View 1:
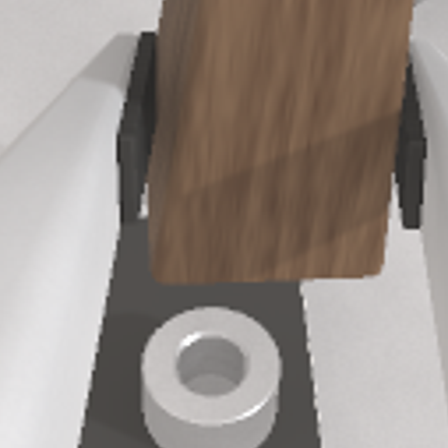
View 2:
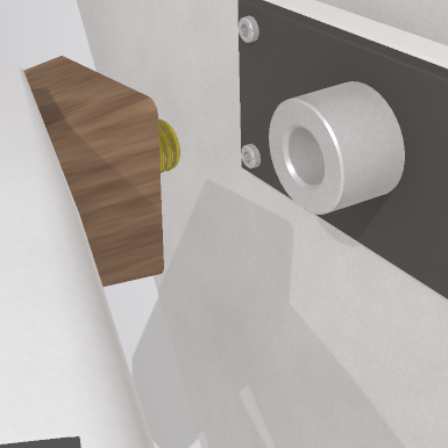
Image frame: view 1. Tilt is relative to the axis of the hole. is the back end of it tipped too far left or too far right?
right
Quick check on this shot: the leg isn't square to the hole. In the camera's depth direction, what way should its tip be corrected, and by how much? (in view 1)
Toward the camera, 5°
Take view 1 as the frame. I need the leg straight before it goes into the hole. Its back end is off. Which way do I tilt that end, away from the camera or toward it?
Away from the camera.
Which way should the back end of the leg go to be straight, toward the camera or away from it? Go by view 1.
Away from the camera, by 5°.
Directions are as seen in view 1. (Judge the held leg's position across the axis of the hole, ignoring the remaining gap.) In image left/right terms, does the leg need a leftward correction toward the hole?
Yes
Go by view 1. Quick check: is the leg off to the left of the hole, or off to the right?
It's off to the right.
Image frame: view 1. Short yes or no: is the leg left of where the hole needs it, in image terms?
No
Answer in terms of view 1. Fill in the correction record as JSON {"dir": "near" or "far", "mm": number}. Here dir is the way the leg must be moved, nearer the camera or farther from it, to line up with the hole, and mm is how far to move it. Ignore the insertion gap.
{"dir": "near", "mm": 9}
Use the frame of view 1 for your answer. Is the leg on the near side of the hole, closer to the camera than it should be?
No
